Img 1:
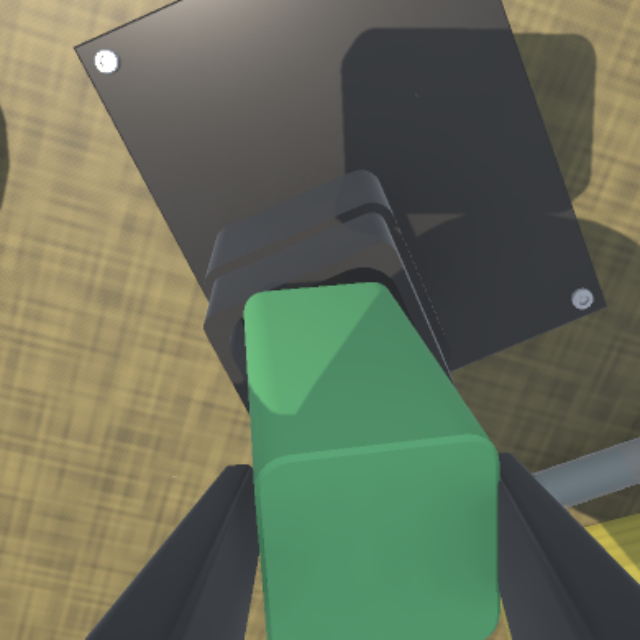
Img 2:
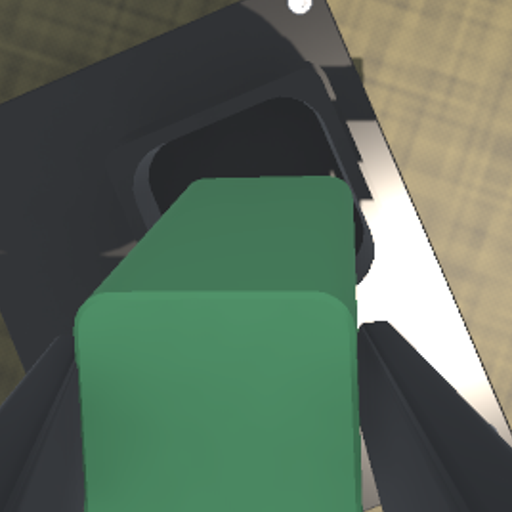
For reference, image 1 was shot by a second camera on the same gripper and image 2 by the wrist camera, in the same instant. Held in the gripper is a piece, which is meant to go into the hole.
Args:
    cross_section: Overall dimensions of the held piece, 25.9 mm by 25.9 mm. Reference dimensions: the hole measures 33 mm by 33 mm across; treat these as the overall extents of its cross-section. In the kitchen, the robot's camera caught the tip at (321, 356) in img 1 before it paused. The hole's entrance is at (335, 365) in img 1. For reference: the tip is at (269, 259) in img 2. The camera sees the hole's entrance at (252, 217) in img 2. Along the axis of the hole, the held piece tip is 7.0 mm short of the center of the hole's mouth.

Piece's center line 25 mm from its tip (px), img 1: (340, 416)
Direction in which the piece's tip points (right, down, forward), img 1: [-0.16, -0.23, 0.96]
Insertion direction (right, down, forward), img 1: [-0.08, -0.32, 0.95]
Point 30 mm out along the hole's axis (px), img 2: (247, 248)
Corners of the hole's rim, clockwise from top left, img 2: (119, 162), (307, 83), (389, 273), (198, 352)
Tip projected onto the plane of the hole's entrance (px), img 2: (270, 252)
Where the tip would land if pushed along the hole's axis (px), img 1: (320, 339)

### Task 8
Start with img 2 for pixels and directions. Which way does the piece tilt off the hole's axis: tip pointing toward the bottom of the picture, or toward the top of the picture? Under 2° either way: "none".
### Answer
Up

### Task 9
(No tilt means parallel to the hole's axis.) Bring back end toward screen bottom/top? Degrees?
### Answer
Toward screen top, 5°

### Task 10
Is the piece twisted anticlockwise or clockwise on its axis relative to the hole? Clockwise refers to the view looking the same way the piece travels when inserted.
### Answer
Clockwise

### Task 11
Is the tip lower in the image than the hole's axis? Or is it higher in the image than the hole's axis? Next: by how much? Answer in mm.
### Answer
Lower, 5.5 mm

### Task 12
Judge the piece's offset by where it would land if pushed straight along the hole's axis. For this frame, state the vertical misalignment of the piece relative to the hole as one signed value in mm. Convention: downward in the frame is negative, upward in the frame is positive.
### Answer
-5.5 mm

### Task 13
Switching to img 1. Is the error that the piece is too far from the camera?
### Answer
No

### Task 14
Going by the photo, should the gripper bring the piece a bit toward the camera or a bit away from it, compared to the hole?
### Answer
A bit away from the camera, 5.7 mm.

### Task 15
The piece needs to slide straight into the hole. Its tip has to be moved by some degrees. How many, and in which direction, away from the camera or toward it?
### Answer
5 degrees, toward the camera.

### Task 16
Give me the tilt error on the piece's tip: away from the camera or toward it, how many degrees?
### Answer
Away from the camera, 5°
